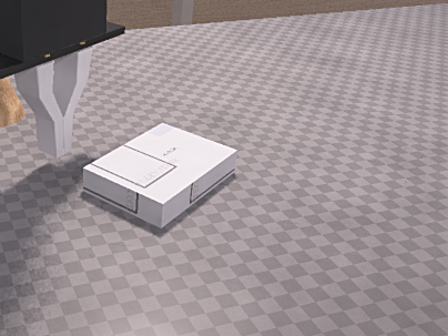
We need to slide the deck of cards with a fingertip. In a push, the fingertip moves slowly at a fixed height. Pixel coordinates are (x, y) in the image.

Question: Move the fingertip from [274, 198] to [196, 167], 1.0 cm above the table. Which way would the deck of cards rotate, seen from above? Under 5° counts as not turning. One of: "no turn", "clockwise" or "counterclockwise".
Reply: counterclockwise
